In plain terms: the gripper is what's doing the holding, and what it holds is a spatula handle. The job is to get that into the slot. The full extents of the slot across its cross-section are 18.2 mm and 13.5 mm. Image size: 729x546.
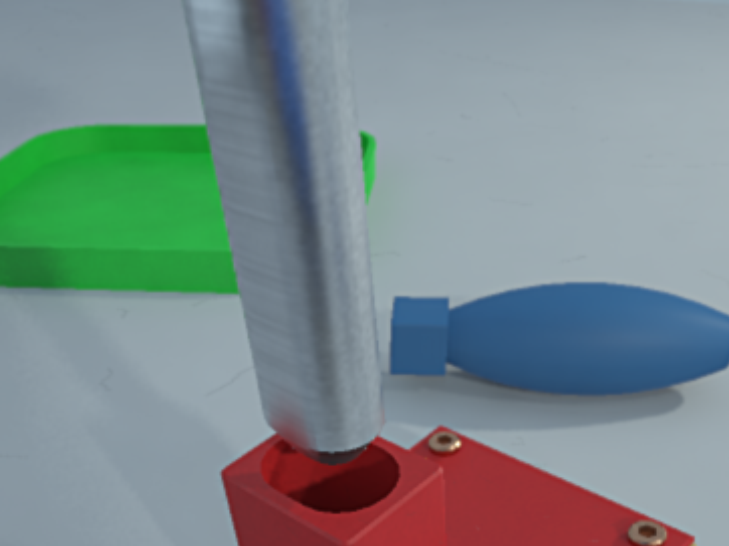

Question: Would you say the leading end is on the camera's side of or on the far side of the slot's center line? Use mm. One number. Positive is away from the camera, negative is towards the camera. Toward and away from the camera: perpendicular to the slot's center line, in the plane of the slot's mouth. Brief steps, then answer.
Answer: Leading end at (327, 443), slot at (329, 468)
Gap along the axis ≈ 3.5 mm
Pushed straight in, it lands at (330, 467)
Its miss has a component of 1.0 px away from the camera
Scale that way ≈ 5.11 px/mm
Offset = 1.0 / 5.11 = 0.2 mm
Answer: 0.2
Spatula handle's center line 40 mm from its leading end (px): (275, 81)
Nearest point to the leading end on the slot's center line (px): (325, 445)
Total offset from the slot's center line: 0.3 mm
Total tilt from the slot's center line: 0°
